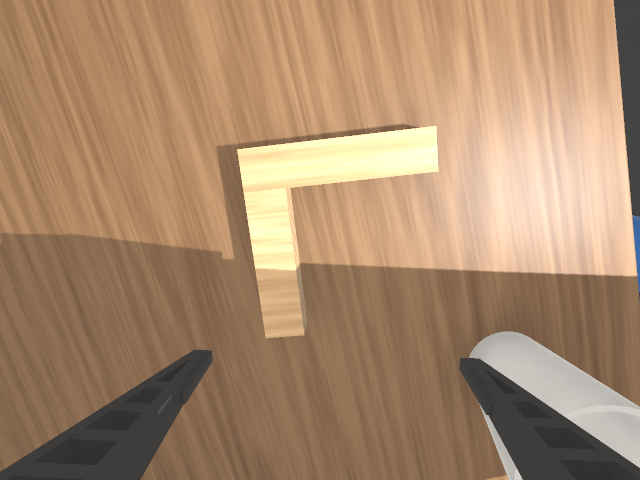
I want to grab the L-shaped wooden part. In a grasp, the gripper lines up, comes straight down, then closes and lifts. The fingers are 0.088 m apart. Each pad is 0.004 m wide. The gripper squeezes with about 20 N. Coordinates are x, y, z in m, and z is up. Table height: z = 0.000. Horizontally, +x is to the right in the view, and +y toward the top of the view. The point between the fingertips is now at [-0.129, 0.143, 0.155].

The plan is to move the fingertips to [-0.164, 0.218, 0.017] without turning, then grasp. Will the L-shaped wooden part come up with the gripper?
No

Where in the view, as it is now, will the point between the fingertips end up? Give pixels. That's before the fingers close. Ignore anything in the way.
[285, 155]

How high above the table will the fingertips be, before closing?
0.017 m

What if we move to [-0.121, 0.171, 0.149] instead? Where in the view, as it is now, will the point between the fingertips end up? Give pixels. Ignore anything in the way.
[358, 279]

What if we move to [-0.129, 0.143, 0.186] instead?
[333, 418]

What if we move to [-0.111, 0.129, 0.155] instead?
[383, 396]

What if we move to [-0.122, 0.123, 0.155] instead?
[353, 410]
